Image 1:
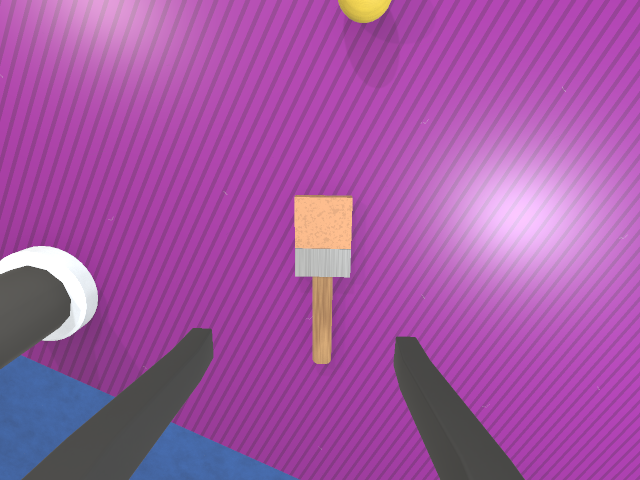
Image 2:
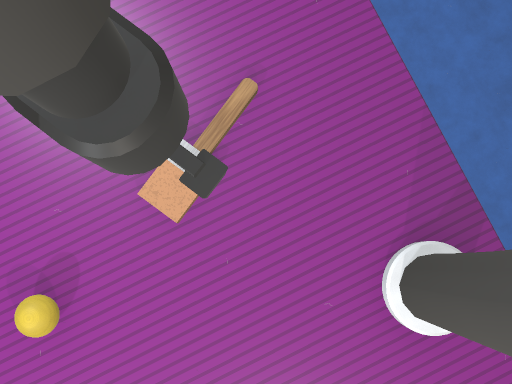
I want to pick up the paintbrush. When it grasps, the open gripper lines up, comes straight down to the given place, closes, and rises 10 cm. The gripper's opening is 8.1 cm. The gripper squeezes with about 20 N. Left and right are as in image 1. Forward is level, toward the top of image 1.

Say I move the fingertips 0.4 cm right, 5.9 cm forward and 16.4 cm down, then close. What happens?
The fingers miss it, and close on air.

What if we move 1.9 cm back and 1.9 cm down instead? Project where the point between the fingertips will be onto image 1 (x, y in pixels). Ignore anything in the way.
(306, 358)

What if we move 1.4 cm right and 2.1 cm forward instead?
(335, 305)

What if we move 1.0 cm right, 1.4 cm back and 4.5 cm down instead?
(327, 325)

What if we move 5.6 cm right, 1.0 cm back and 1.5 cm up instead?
(437, 391)
